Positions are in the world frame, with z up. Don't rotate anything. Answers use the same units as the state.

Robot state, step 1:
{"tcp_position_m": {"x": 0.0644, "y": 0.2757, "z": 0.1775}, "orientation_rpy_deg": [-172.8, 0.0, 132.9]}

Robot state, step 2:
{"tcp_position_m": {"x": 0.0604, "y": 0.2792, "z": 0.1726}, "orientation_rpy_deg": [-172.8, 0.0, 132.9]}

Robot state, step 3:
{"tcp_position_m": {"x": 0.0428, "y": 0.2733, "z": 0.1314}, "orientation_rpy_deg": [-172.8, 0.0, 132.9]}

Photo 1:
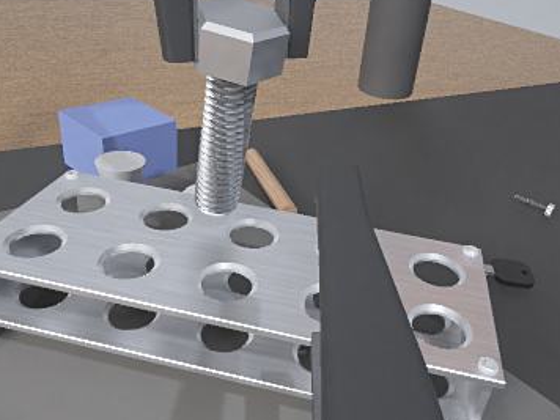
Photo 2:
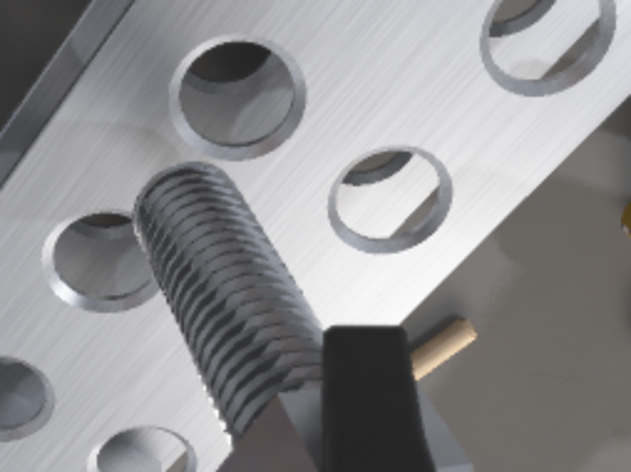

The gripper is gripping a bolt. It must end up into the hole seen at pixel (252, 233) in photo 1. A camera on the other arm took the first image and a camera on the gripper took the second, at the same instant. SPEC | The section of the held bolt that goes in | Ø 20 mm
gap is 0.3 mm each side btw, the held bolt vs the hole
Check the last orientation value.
[-172.8, 0.0, 132.9]
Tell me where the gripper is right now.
{"x": 0.0428, "y": 0.2733, "z": 0.1314}
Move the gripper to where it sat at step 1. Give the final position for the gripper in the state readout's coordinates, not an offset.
{"x": 0.0644, "y": 0.2757, "z": 0.1775}
